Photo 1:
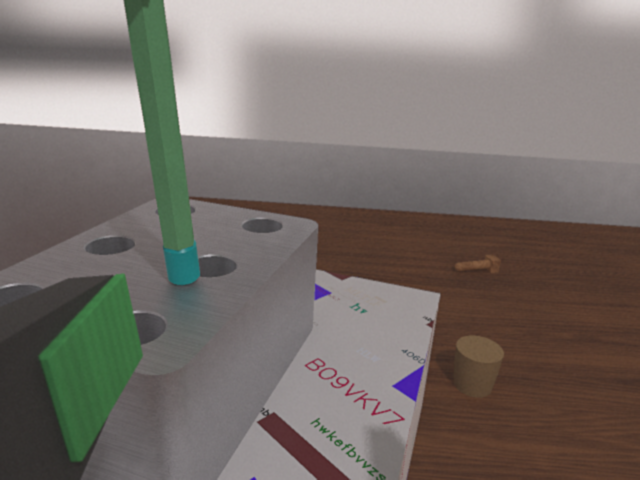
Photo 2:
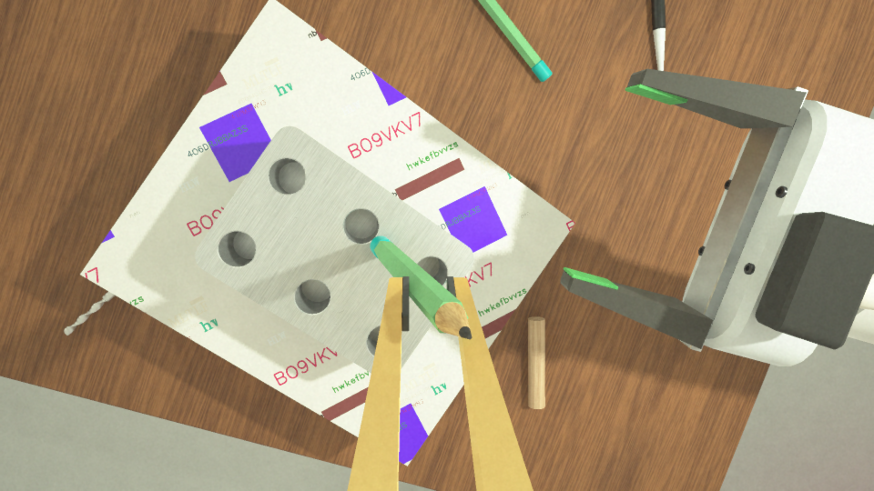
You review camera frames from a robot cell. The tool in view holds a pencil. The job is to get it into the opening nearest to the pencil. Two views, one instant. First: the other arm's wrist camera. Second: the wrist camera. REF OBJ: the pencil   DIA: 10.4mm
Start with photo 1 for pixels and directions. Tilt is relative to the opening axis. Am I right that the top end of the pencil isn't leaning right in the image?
Yes

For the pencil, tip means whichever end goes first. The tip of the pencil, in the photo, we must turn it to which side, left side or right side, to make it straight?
left

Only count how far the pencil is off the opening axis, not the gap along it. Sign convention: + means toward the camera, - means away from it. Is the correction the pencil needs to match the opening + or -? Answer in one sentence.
The correction is -.

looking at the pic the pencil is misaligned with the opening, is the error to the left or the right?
to the left

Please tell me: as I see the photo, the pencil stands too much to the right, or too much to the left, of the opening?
Too much to the left

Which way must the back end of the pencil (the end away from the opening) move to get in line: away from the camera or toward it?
Away from the camera
